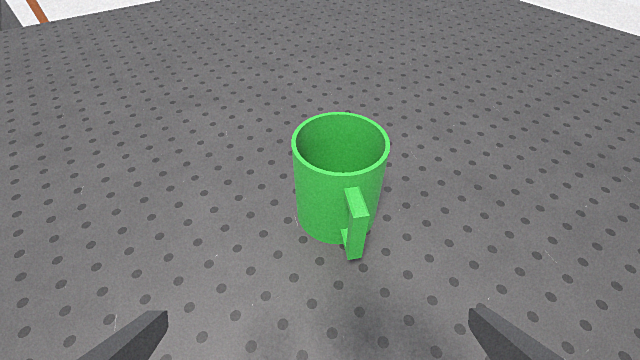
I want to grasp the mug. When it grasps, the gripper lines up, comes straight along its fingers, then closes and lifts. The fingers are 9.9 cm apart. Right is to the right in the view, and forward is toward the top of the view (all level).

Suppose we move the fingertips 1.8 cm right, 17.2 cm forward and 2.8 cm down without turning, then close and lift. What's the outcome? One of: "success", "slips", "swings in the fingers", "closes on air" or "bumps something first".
closes on air

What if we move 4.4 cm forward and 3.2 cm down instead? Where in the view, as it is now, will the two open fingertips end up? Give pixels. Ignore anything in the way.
(220, 250) and (417, 249)

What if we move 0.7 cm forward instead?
(174, 298) and (462, 295)

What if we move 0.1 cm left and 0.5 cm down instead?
(170, 323) and (460, 321)
